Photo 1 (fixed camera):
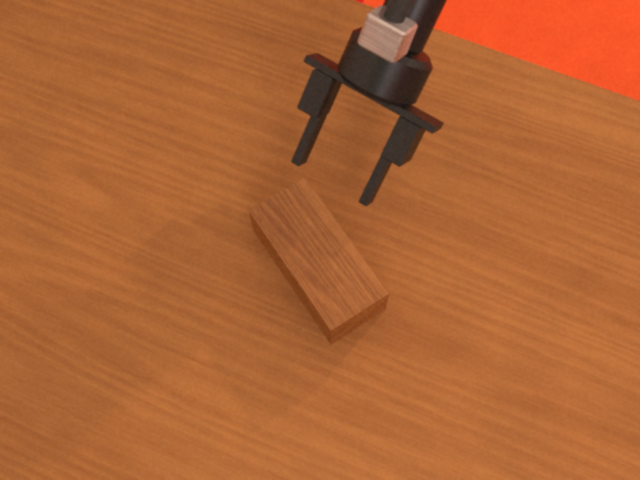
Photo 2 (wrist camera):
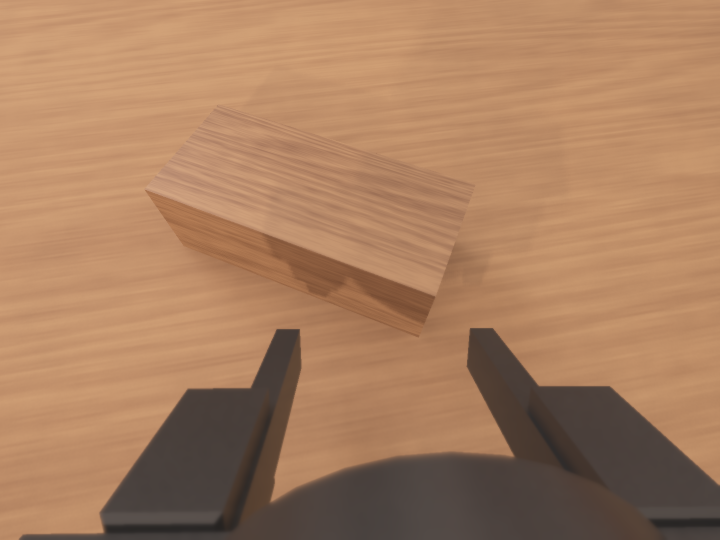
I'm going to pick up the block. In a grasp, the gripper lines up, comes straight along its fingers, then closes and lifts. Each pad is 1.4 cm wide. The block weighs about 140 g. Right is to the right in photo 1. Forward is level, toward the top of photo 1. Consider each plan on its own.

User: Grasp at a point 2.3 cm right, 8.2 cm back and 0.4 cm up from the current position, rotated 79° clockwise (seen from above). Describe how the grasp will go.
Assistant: A finger hits the block on the way in.

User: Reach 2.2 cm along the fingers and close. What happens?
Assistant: It slips out as the fingers close.

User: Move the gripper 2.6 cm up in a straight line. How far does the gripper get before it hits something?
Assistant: All the way
